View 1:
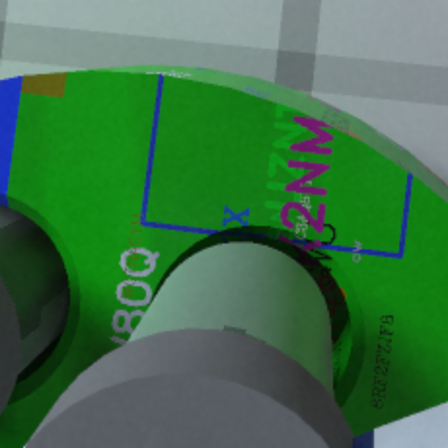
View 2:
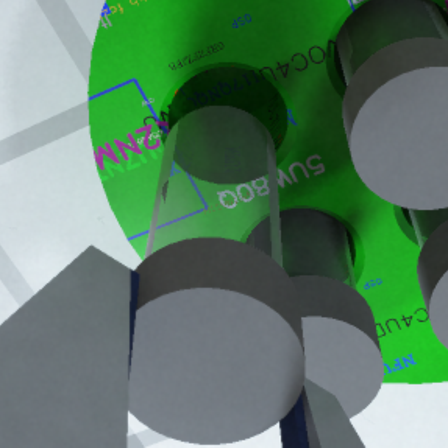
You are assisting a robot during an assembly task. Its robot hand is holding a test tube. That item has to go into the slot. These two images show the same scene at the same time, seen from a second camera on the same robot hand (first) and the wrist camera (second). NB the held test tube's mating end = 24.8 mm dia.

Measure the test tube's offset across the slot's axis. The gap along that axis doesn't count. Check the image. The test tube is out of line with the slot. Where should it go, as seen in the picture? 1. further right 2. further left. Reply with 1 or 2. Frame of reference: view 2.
1
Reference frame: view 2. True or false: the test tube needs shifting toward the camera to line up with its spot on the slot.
True
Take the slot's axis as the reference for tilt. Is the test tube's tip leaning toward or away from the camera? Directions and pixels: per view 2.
It's leaning away from the camera.
